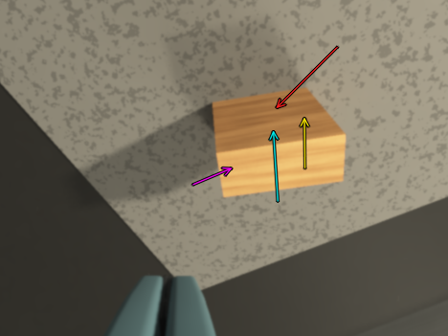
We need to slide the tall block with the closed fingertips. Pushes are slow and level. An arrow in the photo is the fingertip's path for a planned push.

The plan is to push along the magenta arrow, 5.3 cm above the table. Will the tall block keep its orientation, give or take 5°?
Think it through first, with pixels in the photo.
The push goes from (193, 184) to (230, 168).
In the photo, it goes mostly right.
The center of mass is at (269, 136). Projected to the push's height, it's at (274, 150).
The push's line passes through the center of mass.
Pushing right, through the center of mass, slides it with almost no turn.
Answer: Yes.
